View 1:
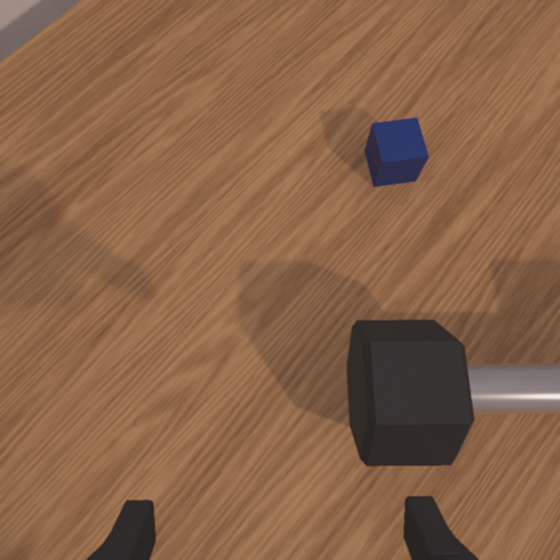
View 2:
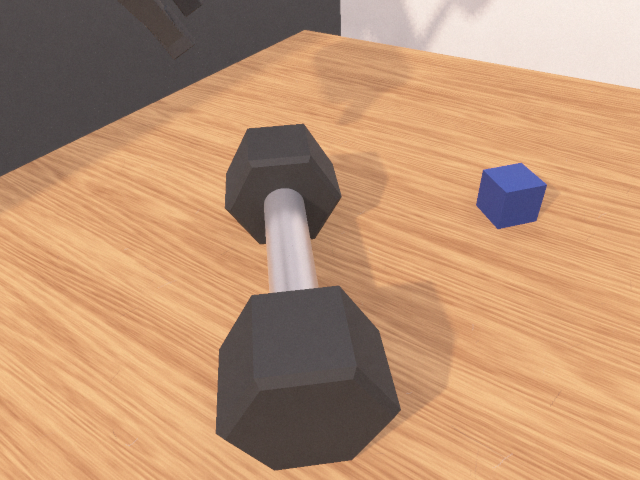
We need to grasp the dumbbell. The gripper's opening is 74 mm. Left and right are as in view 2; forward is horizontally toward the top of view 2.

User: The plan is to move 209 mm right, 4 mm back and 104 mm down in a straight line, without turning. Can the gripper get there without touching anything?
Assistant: No
